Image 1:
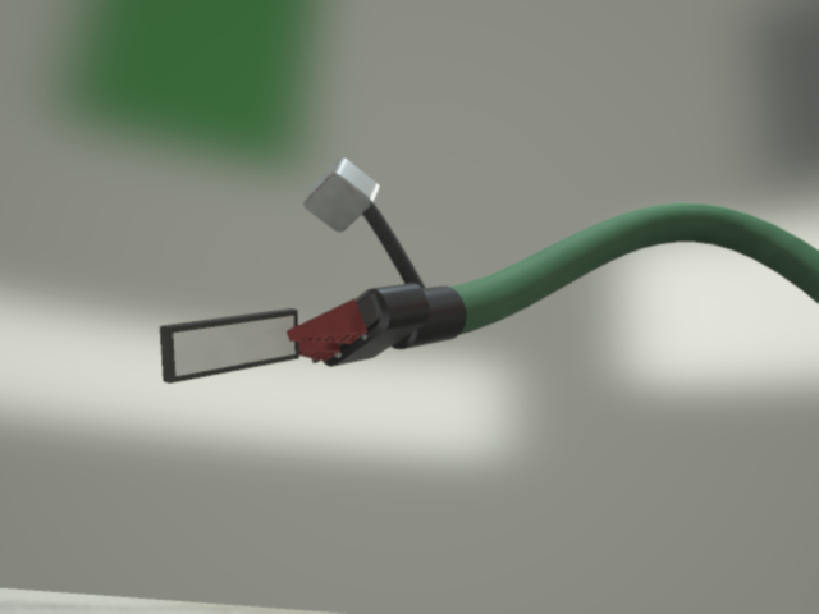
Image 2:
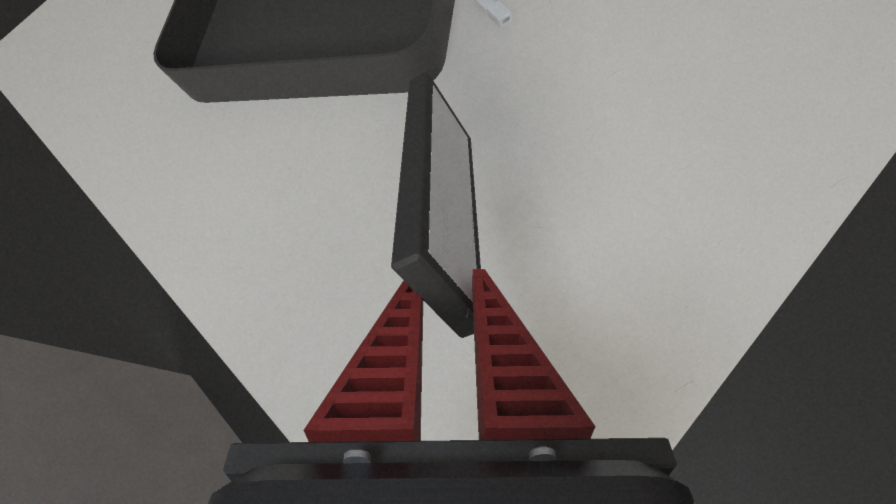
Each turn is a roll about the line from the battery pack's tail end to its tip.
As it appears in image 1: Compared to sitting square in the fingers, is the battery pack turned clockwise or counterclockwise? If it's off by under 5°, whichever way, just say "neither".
clockwise
